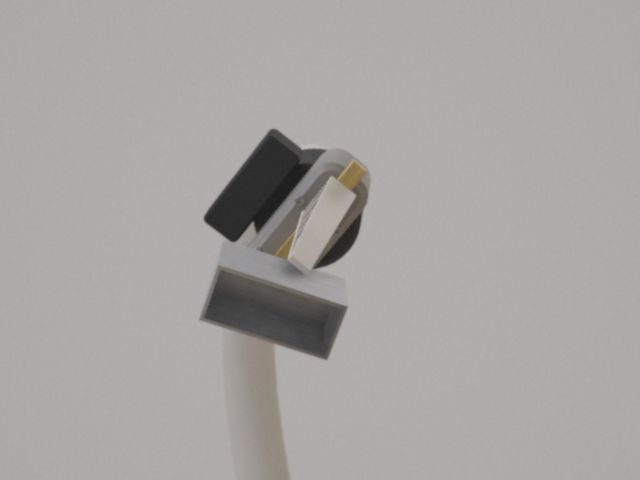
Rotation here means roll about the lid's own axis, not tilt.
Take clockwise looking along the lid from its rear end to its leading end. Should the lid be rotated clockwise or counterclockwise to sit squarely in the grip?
counterclockwise
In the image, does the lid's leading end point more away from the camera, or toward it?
toward
